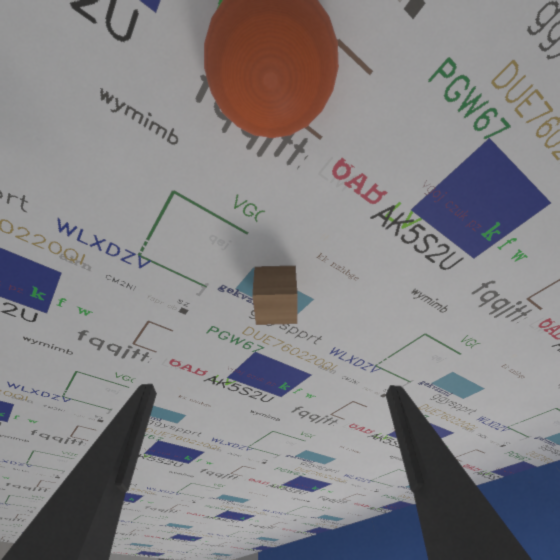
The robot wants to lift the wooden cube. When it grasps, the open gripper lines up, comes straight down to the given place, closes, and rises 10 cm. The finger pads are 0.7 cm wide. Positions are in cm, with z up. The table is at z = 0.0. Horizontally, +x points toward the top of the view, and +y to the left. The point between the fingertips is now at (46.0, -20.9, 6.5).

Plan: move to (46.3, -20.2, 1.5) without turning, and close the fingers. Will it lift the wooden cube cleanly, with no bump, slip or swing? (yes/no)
yes

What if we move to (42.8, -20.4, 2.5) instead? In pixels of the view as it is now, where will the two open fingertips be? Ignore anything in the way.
(181, 351) and (347, 352)

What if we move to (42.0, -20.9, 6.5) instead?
(176, 433) and (368, 433)
